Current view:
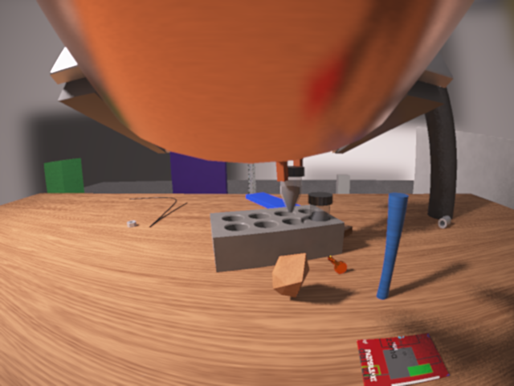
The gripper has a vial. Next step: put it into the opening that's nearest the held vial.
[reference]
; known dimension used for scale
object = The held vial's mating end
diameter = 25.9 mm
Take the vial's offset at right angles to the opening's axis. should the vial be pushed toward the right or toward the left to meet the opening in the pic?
toward the right
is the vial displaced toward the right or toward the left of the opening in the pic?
toward the left
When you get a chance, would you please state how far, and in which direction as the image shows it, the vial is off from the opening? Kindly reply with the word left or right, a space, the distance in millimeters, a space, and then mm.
left 4.6 mm
